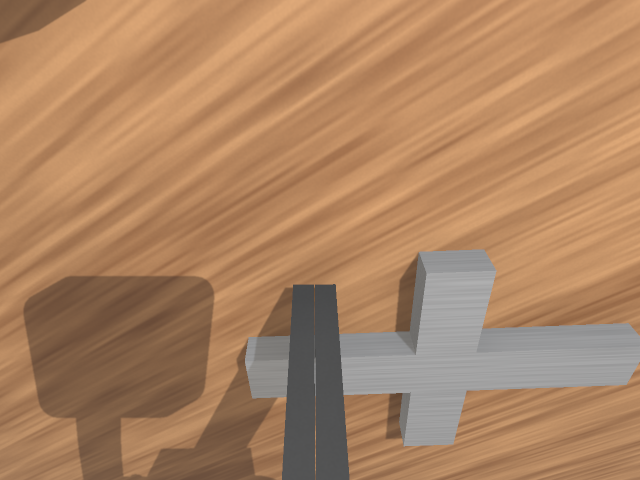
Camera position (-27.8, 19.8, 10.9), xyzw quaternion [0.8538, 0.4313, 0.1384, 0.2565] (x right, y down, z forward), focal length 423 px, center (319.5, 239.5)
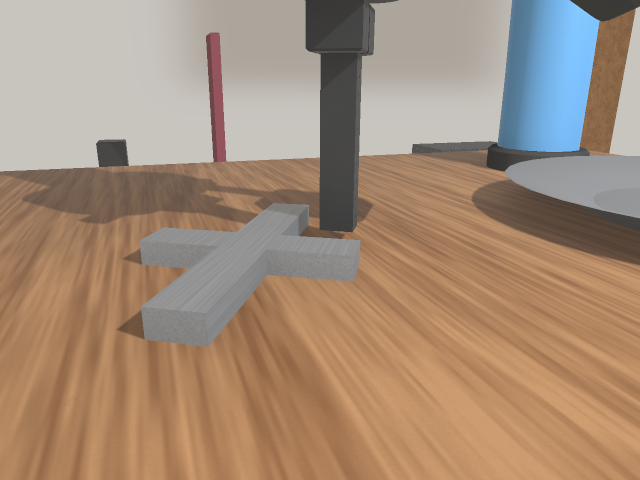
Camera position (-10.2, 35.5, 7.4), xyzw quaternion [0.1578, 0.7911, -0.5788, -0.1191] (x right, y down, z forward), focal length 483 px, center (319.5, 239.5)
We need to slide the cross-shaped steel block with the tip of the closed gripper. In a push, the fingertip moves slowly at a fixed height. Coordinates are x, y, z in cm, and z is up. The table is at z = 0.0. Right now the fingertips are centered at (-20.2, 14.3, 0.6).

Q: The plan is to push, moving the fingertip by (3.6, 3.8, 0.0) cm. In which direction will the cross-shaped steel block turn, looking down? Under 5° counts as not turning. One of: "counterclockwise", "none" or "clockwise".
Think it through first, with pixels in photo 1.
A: The push goes from (314, 304) to (471, 317).
In photo 1, it goes mostly right.
The center of mass is at (438, 361).
The push's line passes above the center of mass.
Pushing right, above the center of mass, turns it clockwise.
Answer: clockwise
